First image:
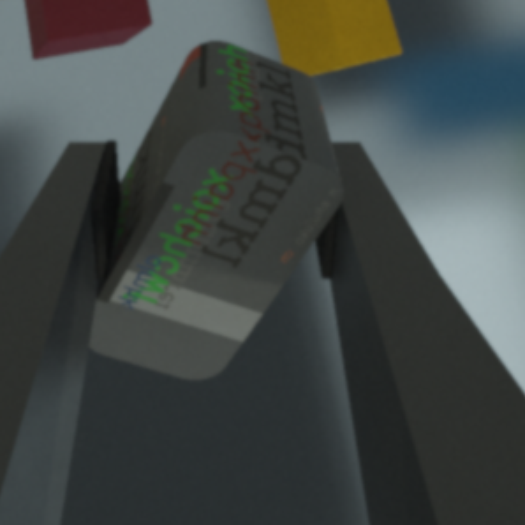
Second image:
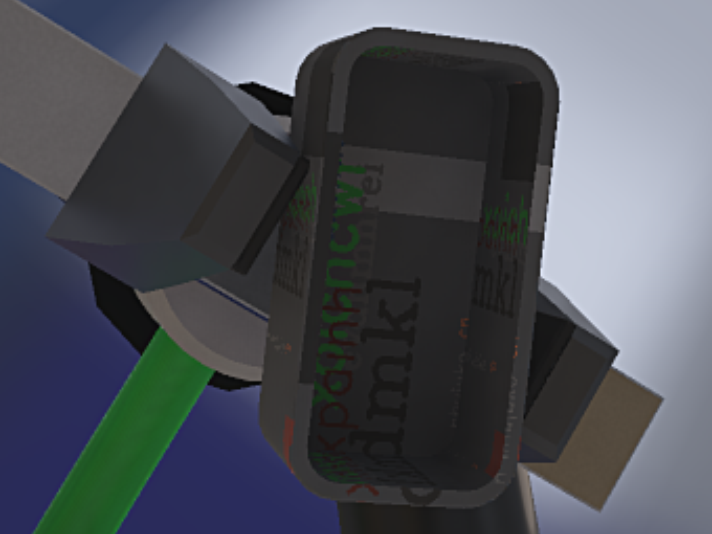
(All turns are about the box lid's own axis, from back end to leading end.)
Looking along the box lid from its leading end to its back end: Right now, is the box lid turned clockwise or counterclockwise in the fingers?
Counterclockwise
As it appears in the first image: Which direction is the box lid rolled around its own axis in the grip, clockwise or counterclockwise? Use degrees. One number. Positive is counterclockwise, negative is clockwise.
-25
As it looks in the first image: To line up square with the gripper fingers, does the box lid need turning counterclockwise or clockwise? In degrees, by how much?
25° counterclockwise
